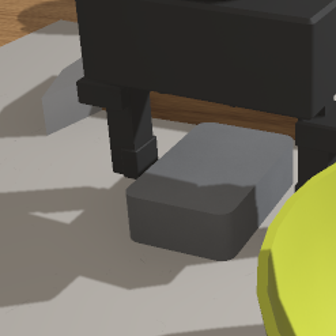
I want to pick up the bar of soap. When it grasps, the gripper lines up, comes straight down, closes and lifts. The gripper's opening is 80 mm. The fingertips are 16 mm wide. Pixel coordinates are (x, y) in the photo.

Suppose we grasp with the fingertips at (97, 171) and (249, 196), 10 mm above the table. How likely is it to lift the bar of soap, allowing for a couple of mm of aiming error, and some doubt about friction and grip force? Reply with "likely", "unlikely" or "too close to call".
unlikely
